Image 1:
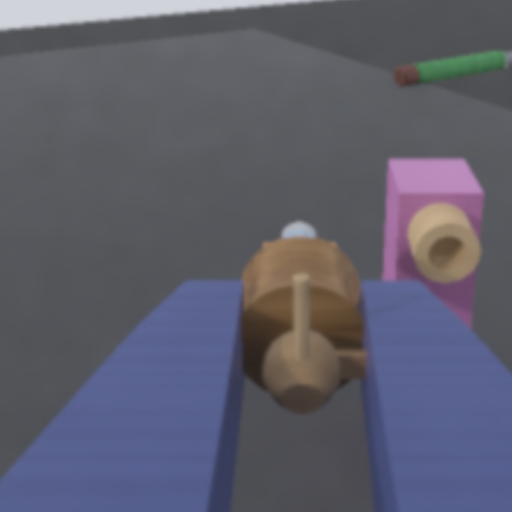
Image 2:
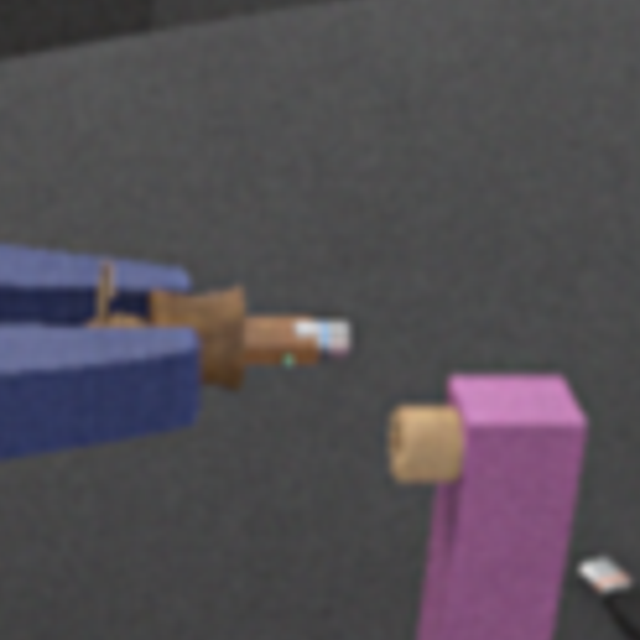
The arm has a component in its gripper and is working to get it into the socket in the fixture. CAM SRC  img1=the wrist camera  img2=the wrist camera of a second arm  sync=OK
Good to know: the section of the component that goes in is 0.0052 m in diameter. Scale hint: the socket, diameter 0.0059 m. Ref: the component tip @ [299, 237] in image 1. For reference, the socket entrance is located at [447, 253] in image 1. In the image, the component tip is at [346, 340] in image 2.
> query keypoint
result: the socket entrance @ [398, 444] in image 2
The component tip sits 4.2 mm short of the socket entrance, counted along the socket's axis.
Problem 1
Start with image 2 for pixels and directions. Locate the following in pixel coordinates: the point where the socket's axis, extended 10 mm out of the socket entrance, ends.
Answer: [327, 444]

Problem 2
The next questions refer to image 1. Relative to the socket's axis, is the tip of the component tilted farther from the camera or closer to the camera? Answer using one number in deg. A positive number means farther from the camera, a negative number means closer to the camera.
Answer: 0.3

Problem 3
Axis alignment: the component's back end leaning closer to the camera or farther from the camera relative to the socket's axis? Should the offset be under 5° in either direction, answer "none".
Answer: none

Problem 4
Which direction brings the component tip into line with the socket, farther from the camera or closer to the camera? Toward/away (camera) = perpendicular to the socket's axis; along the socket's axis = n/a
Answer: farther

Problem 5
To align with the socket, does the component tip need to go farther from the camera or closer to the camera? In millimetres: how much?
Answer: 10 mm farther

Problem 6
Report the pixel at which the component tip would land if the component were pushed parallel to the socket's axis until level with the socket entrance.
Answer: [298, 226]

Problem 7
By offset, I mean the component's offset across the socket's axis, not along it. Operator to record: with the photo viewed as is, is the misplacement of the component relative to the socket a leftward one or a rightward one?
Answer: Leftward

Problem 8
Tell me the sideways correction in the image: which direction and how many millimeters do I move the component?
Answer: Right, 21 mm

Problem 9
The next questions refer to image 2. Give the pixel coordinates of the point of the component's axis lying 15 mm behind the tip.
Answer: [246, 340]

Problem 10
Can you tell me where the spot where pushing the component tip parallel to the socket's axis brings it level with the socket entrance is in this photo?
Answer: [374, 340]

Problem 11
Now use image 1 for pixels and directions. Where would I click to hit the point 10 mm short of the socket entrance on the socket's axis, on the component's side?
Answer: [459, 284]

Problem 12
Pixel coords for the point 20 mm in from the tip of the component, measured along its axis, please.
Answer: [300, 305]
